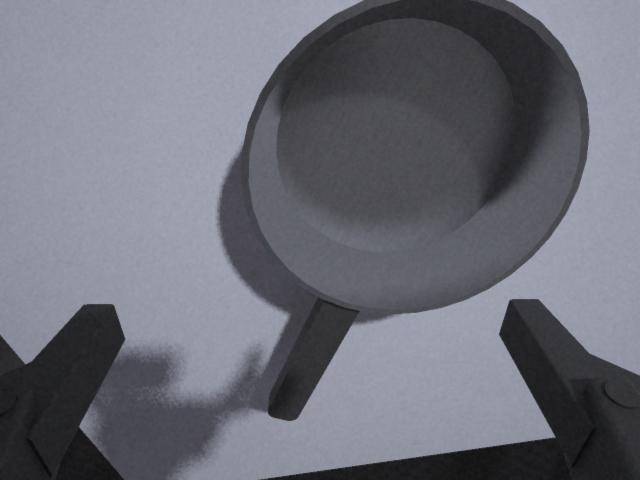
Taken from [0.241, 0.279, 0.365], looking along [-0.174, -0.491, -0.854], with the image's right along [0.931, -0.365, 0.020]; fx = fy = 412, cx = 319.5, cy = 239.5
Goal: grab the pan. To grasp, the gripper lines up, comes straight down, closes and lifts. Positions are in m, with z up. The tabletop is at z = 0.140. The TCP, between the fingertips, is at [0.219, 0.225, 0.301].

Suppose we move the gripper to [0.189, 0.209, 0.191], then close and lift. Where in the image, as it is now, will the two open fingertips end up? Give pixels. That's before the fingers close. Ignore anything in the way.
[179, 201] and [349, 200]

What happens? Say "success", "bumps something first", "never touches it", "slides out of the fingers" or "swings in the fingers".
never touches it
